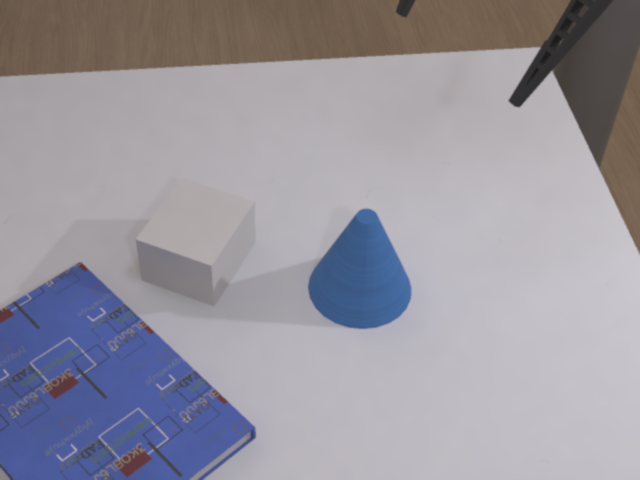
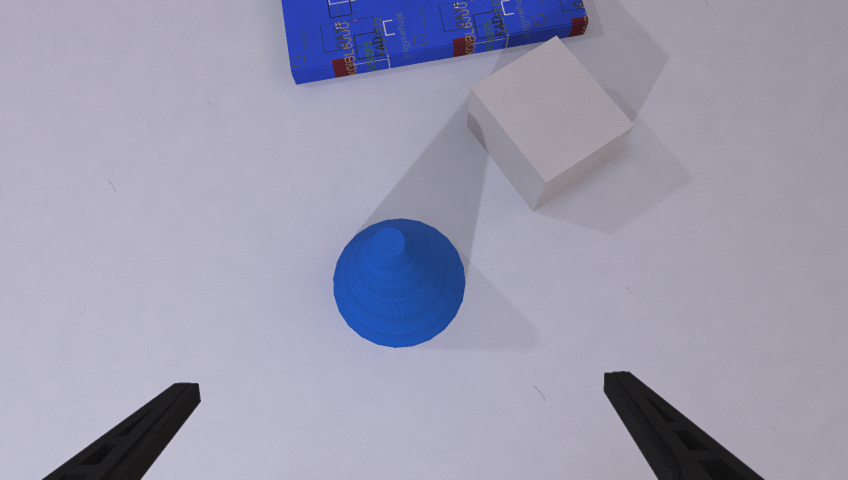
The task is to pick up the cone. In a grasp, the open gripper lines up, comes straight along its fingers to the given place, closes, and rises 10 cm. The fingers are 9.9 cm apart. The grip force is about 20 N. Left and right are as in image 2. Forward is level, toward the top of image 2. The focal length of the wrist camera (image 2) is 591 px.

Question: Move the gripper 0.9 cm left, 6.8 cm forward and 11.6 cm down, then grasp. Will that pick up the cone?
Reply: Yes.

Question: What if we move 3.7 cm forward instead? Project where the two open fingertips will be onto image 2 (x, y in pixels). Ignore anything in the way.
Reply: [216, 248] and [590, 238]

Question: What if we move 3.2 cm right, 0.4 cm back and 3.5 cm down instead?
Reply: [348, 412] and [680, 404]

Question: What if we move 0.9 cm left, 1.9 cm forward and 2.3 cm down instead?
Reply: [208, 330] and [546, 321]

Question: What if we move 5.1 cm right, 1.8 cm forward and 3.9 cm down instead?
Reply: [413, 338] and [727, 329]

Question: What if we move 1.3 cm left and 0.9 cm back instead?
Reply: [145, 429] and [554, 418]

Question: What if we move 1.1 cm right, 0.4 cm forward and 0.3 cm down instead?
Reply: [250, 377] and [642, 367]

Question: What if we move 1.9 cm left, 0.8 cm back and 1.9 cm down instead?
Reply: [156, 424] and [517, 415]

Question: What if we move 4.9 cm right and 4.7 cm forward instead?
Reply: [399, 210] and [770, 199]
